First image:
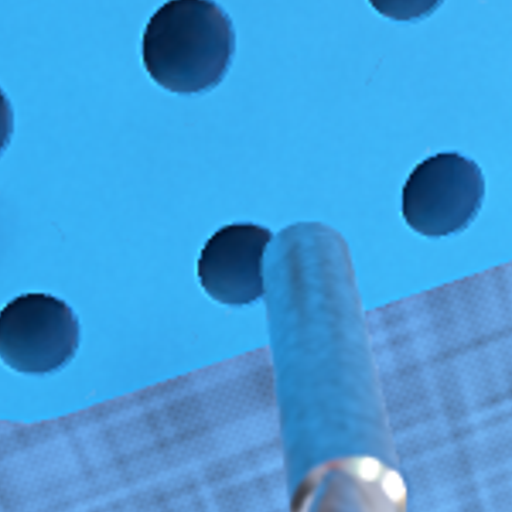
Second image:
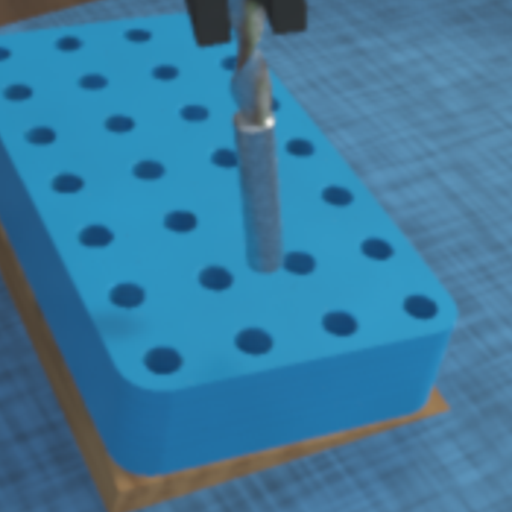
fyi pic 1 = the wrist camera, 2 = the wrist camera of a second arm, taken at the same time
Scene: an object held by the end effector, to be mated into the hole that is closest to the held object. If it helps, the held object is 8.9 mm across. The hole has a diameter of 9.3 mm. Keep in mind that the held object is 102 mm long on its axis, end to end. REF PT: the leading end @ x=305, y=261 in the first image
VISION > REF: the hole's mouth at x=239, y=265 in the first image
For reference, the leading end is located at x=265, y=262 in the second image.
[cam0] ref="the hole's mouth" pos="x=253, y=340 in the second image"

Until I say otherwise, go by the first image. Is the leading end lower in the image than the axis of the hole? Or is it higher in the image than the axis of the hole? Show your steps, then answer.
Leading end at x=305, y=261, hole at x=239, y=265
Gap along the axis ≈ 19.0 mm
Pushed straight in, it lands at x=253, y=204
Its miss has a component of 61.1 px toward the top of the picture
Scale that way ≈ 9.04 px/mm
Offset = 61.1 / 9.04 = 6.8 mm
So: Higher

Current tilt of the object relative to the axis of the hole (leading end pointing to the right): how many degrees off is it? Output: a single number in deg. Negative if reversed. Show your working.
Leading end at x=305, y=261
30 mm back along its center line: x=331, y=411
If it were straight, that would be at x=413, y=379
The difference has a component of 76.3 px to the left
At about 11.5 px/mm, that's 76.3 / 11.5 = 6.6 mm
Its rear end leans asin(6.6 / 30) = 13° that way, so its leading end points to the right
So: +13

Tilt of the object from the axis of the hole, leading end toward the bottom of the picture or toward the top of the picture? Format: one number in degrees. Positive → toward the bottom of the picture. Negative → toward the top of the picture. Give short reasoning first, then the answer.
Leading end at x=305, y=261
30 mm back along its center line: x=331, y=411
If it were straight, that would be at x=413, y=379
The difference has a component of 29.1 px toward the bottom of the picture
At about 11.28 px/mm, that's 29.1 / 11.28 = 2.6 mm
Its rear end leans asin(2.6 / 30) = 5° that way, so its leading end points toward the top of the picture
So: -5
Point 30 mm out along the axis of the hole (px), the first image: x=321, y=369
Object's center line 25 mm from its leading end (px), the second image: x=259, y=186
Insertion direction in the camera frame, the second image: [-0.09, 0.65, 0.75]
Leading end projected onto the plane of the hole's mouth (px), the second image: x=254, y=321

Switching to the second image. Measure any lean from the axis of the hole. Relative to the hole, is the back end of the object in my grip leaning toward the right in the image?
No
